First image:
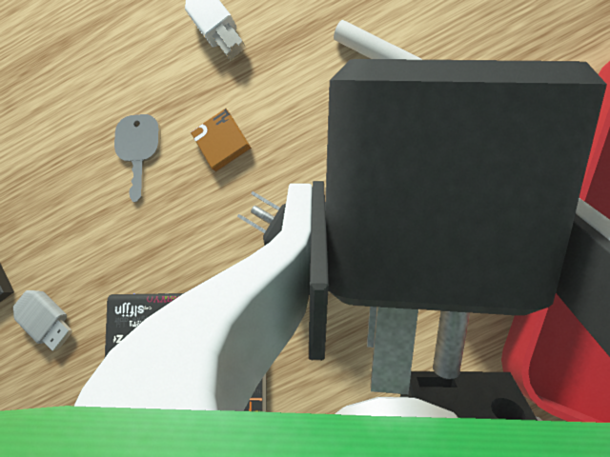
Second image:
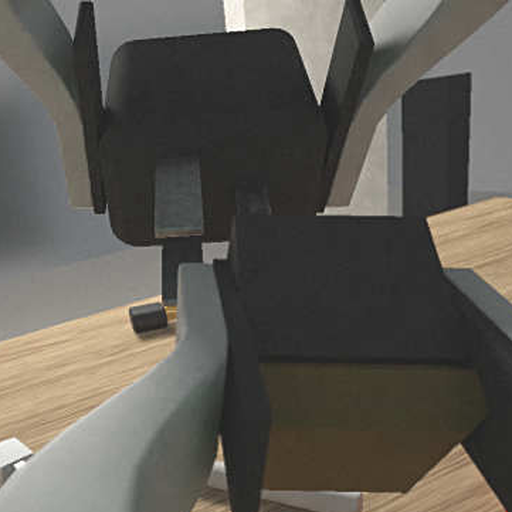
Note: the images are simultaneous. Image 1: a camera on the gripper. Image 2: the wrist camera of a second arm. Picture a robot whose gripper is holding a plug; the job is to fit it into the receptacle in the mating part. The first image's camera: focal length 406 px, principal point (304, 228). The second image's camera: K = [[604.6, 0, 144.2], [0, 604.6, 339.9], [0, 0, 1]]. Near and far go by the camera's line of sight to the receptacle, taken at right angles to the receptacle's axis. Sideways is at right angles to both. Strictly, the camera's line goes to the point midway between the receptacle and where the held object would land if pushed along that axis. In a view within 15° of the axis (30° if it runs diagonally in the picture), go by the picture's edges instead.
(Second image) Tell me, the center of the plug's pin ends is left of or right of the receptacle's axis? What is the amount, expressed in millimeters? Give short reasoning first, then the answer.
Tip at (219, 268), receptacle at (309, 267)
Gap along the axis ≈ 4.2 mm
Pushed straight in, it lands at (220, 293)
Its miss has a component of 91.2 px left
Scale that way ≈ 7.98 px/mm
Offset = 91.2 / 7.98 = 11.4 mm
Answer: Left, 11.4 mm

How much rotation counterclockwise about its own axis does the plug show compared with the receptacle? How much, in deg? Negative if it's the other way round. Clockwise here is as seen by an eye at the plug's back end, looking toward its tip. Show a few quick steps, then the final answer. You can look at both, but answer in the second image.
Across its tip, its midline runs from (159, 272) to (280, 265)
Matched to the receptacle, that would run from (159, 267) to (279, 270)
So it's rolled about 6° clockwise
Answer: -6

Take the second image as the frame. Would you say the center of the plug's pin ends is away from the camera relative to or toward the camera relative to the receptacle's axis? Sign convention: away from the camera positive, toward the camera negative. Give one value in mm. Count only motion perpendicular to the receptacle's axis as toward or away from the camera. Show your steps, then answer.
The second image: tip at (219, 268), receptacle at (309, 267)
The first image: tip at (413, 369), receptacle at (475, 410)
Let g be the gap along the axis, d the offset away from the second image's camera, and s the offset to the right in the second image
s ≈ -11.4 mm
In the second image it looks 2.1 mm out along the axis: 0.78 g - 0.63 d - 0.06 s = 2.1
In the first image it looks 2.0 mm out along the axis: 0.68 g + 0.69 d + 0.25 s = 2.0
Solving: g = 4.2 mm, d = 2.9 mm
Answer: 2.9

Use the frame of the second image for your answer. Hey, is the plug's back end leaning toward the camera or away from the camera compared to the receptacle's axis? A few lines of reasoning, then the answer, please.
Tip at (219, 268)
50 mm back along its center line: (203, 98)
If it were straight, that would be at (206, 57)
The difference has a component of 37.8 px away from the camera
At about 4.85 px/mm, that's 37.8 / 4.85 = 7.8 mm
Its back end leans asin(7.8 / 50) = 9° that way, so its tip points toward the camera
Answer: Away

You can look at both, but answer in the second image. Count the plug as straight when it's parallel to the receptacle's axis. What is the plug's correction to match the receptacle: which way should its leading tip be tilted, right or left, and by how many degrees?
Left, 2 degrees

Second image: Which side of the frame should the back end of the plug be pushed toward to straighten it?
Right
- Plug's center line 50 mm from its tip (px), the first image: (448, 85)
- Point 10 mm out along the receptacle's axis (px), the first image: (488, 371)
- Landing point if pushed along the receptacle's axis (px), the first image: (410, 385)

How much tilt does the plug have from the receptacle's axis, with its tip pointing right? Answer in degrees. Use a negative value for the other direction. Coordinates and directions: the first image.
4

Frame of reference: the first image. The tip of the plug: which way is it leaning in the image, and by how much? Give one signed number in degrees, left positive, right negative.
-4°
